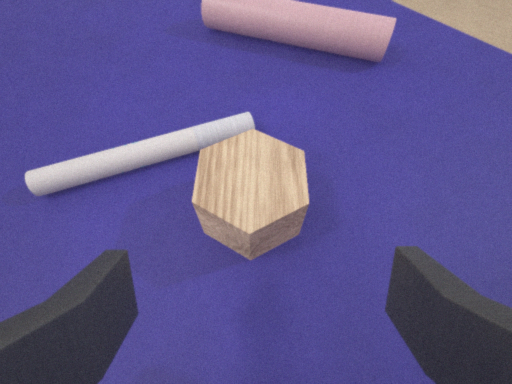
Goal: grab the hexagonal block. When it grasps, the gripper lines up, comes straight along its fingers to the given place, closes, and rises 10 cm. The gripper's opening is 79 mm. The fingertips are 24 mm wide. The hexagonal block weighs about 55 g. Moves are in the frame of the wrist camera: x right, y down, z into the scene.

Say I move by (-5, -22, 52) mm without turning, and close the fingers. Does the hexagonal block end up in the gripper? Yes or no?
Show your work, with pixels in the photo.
Open fingertips: (170, 203) and (328, 202)
Their height above the table: 26 mm
Way in: clear.
The fingers overlap it by 21 mm from their tips.
Width at the pads: 53 mm
Once gripped, the pads press on it head-on.
Weight: about 55 g
Center of mass: (251, 193)
The pads can hold that.
Answer: Yes

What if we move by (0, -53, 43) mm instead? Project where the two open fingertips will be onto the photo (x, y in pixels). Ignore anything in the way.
(175, 138) and (344, 136)
